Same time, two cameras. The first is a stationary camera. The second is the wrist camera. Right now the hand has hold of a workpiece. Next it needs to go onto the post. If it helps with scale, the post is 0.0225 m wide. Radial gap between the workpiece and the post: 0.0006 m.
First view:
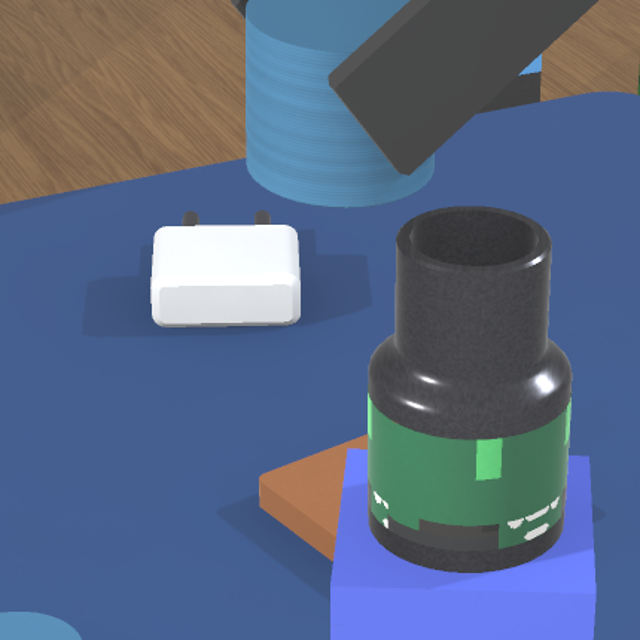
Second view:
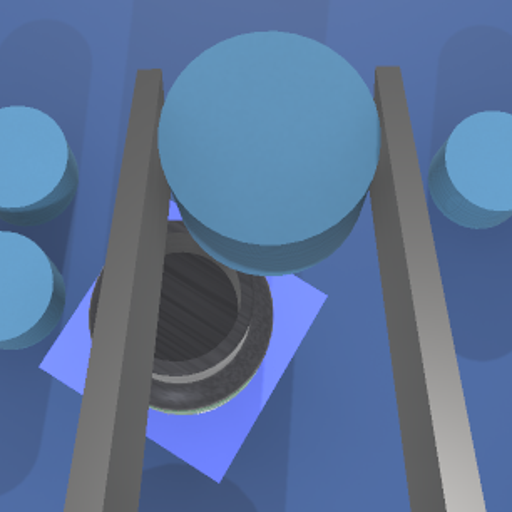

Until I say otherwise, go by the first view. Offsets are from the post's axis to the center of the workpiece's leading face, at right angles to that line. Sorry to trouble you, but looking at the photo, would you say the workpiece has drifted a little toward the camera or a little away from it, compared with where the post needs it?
away

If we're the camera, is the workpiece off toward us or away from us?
away from us

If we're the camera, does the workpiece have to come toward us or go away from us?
toward us

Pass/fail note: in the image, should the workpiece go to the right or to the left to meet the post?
To the right

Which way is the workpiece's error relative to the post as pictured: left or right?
Left

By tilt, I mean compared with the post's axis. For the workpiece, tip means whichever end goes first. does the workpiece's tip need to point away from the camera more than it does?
no

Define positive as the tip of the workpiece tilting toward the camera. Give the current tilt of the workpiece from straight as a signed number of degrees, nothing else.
-3

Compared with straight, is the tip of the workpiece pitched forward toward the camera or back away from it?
The tip is pitched back away from the camera.
